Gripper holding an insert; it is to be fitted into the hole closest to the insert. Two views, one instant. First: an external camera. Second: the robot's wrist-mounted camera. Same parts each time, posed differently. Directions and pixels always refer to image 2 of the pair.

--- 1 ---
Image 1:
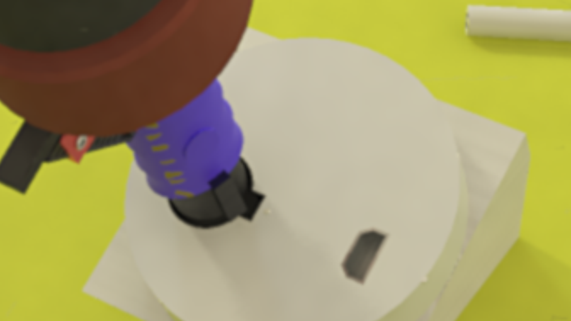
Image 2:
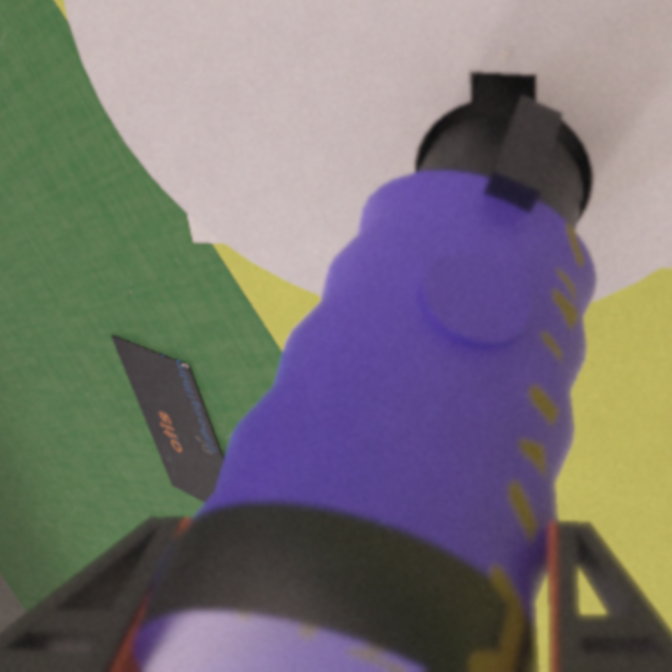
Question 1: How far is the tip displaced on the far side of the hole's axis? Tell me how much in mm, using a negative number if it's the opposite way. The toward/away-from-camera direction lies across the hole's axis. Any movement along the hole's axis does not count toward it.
0

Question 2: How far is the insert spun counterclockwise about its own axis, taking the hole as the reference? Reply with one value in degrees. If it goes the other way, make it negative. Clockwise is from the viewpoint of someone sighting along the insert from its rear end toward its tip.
-22

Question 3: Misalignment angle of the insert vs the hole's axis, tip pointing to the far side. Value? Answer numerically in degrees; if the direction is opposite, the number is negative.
-5

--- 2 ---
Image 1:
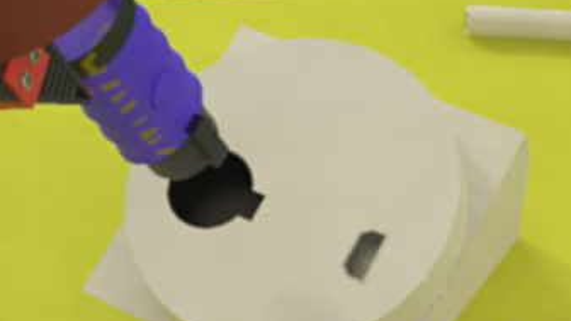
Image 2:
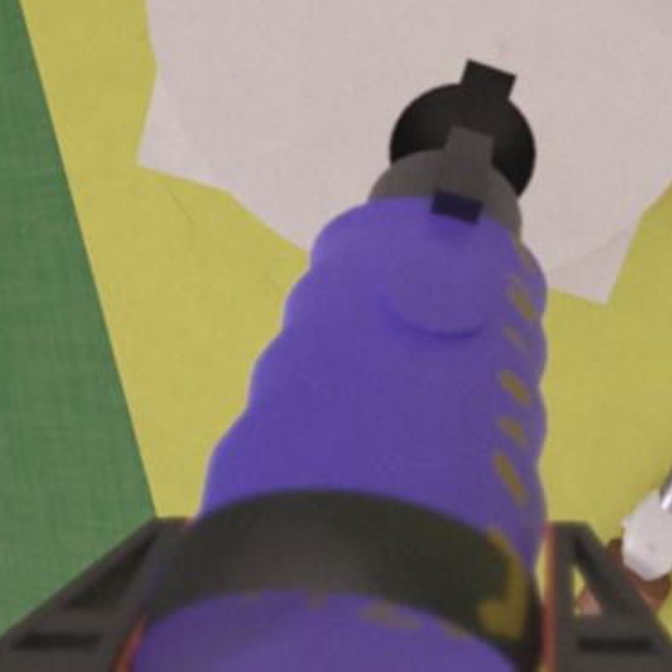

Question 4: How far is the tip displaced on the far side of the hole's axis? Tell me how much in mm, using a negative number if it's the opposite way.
2

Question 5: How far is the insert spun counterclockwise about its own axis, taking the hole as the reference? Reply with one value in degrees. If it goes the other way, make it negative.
1

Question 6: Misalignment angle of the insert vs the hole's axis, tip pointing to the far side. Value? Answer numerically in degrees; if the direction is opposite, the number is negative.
-10
